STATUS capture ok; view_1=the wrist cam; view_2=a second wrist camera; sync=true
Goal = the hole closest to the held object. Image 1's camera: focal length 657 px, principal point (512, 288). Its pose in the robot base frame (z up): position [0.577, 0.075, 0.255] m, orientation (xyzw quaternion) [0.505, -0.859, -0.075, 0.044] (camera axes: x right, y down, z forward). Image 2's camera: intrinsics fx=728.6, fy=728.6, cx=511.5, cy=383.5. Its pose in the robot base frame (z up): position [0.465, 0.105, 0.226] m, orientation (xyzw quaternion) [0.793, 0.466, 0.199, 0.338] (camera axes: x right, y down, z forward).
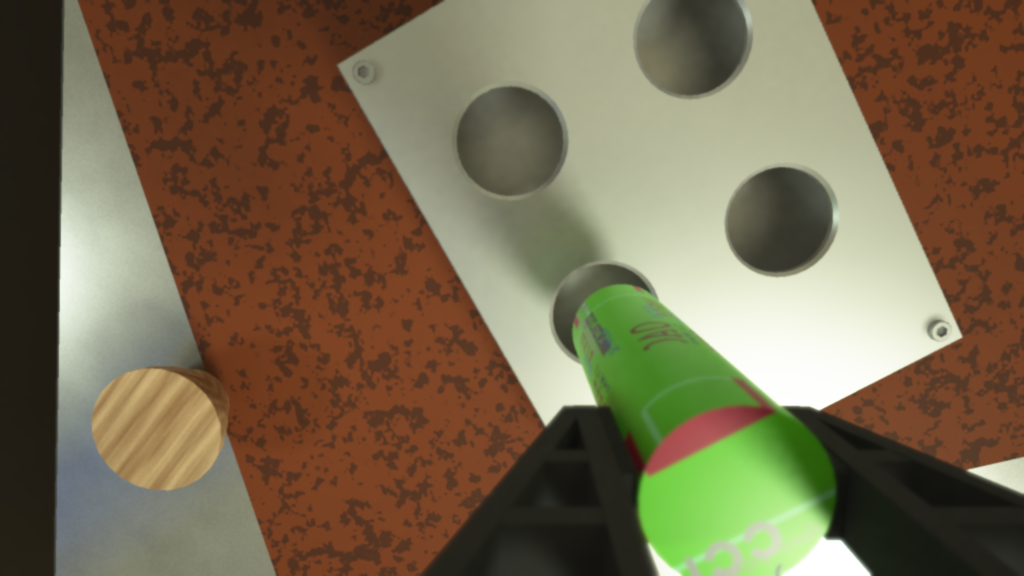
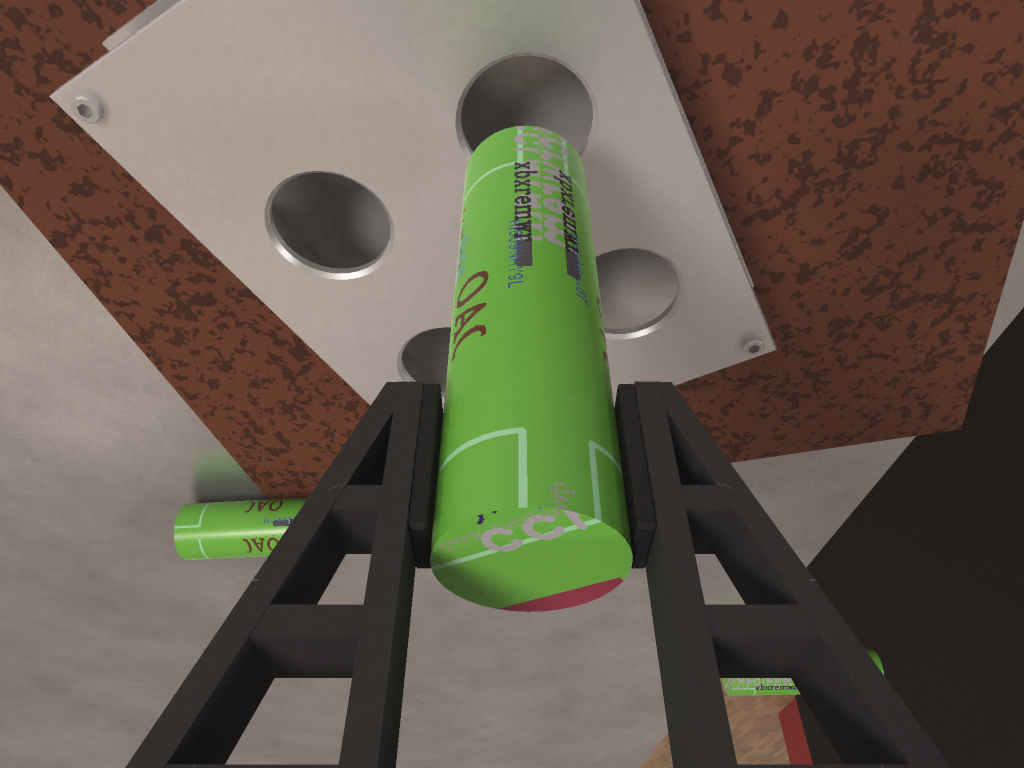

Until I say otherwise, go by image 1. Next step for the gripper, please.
It's lined up and straight, so slide it straight in.

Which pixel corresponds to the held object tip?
(620, 331)

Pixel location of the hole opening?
(604, 315)

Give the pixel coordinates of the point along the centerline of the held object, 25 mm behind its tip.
(640, 360)

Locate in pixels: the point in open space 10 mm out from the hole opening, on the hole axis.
(610, 324)

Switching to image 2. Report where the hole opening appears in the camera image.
(527, 125)

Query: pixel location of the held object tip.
(524, 182)

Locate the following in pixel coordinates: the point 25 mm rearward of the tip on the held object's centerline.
(526, 260)

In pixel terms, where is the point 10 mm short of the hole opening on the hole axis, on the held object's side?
(527, 149)

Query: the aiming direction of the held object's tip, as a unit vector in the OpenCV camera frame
[0.00, -0.72, 0.69]

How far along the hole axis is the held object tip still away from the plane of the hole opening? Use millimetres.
21.5 mm

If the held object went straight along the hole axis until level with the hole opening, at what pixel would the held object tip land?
(523, 129)

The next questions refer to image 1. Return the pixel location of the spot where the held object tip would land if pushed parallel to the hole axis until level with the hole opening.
(607, 312)
